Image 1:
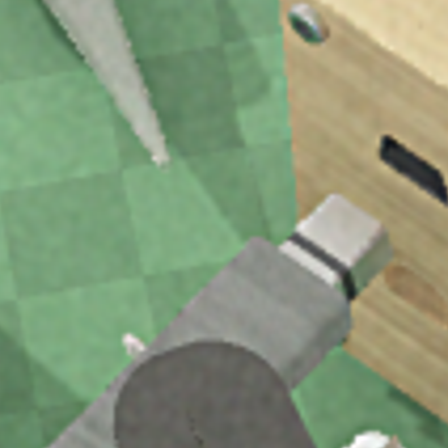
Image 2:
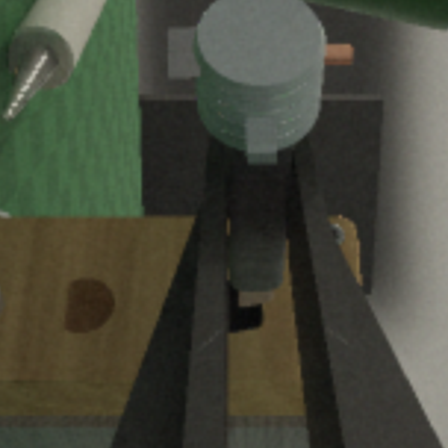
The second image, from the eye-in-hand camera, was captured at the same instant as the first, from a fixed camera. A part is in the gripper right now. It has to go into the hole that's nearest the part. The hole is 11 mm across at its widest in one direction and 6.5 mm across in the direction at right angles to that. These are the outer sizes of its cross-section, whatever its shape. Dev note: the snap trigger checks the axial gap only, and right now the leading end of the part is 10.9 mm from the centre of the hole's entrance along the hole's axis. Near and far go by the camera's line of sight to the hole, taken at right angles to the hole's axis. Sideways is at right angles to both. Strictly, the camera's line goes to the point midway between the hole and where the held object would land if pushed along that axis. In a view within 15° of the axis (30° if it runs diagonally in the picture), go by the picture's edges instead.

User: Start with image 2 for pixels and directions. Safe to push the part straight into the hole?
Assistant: No. Shift the part 2 mm left and 1 mm away from the camera. Then push it straight in.
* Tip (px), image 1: [361, 221]
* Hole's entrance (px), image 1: [413, 168]
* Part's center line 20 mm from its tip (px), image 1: [255, 332]
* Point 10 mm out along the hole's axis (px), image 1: [362, 222]
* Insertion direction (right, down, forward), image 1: [0.63, -0.70, 0.34]
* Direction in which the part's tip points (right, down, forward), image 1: [0.63, -0.70, 0.34]
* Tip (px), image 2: [255, 282]
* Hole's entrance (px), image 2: [244, 305]
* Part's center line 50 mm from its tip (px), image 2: [258, 111]
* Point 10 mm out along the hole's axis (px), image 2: [244, 281]
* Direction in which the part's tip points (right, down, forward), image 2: [0.00, 0.59, 0.80]
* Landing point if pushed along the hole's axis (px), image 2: [254, 308]
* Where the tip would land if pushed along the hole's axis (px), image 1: [418, 162]
